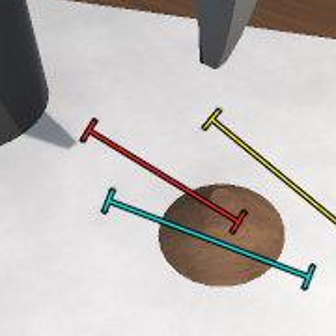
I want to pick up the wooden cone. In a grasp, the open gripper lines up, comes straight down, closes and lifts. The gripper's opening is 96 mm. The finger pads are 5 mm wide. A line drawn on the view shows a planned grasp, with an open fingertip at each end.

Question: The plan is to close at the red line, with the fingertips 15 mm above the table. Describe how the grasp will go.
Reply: A finger hits the wooden cone on the way in.
